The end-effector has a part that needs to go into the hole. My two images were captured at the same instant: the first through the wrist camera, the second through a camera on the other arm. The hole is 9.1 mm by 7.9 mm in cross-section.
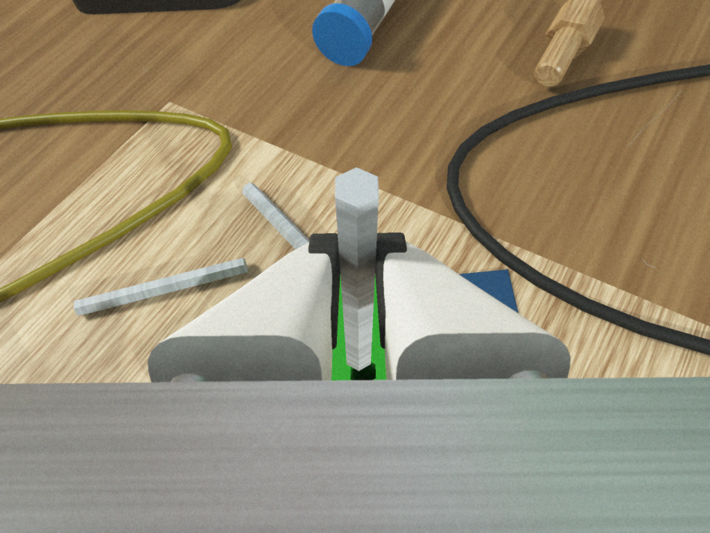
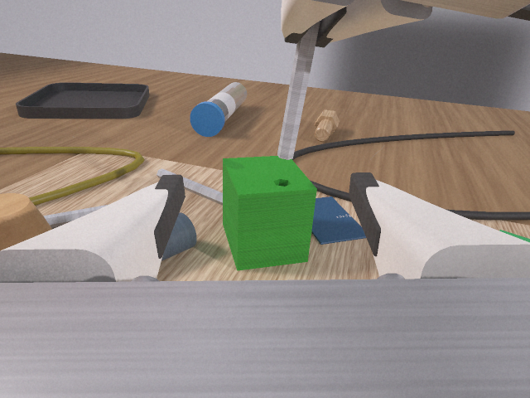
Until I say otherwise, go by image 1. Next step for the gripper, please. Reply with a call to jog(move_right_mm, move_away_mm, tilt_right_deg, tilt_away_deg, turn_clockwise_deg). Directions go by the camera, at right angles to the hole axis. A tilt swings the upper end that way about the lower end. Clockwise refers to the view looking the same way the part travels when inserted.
jog(0.2, 1.0, -5, 3, 0)
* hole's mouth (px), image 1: (363, 371)
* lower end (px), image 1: (358, 357)
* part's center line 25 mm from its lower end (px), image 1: (358, 322)
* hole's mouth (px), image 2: (282, 182)
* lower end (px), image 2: (285, 156)
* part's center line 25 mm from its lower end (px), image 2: (294, 105)
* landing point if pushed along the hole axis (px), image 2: (282, 183)
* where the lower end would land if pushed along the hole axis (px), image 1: (363, 374)
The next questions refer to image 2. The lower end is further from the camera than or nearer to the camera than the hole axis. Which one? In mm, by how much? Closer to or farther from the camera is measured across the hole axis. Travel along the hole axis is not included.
1.0 mm nearer
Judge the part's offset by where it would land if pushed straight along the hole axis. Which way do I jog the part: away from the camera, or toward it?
away
